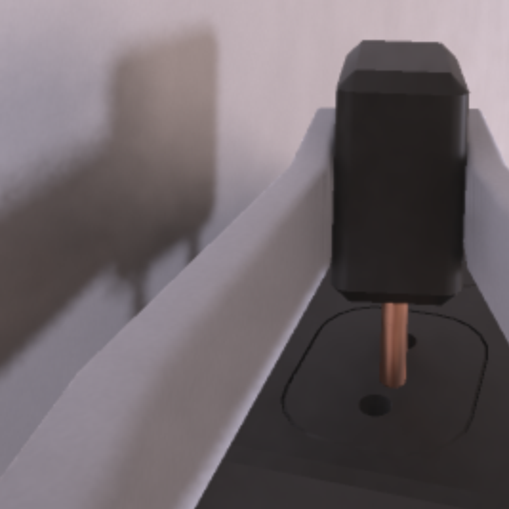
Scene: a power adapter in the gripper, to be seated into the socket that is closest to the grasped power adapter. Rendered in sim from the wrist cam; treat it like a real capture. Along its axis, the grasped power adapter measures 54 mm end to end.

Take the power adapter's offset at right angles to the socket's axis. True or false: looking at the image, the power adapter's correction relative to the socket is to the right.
False
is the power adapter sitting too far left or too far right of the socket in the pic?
too far right
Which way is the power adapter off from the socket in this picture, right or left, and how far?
Right, 0.6 mm
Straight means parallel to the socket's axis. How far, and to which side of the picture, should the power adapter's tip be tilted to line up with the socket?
2° to the right
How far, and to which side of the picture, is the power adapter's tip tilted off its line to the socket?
2° to the left
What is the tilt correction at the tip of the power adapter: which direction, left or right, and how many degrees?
Right, 2°
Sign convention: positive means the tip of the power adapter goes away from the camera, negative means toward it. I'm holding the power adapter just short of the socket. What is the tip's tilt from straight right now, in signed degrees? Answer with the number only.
-6
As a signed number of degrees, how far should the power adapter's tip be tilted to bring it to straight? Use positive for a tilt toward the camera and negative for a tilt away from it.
-6°
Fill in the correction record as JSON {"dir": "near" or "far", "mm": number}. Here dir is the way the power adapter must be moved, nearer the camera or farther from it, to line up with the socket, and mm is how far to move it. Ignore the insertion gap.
{"dir": "near", "mm": 2.6}
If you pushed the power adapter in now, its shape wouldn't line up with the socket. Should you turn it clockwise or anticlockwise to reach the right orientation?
Turn it clockwise.
